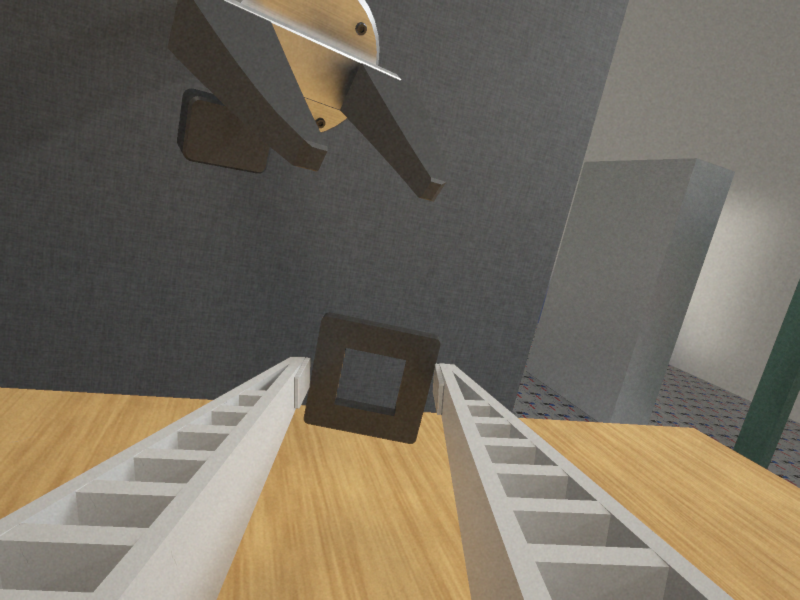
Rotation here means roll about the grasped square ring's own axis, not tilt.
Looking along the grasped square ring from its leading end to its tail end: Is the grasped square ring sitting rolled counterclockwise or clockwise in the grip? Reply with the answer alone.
counterclockwise
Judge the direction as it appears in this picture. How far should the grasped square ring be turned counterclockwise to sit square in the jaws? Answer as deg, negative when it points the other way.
9
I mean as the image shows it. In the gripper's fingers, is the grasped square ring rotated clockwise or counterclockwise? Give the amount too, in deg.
clockwise, 9°
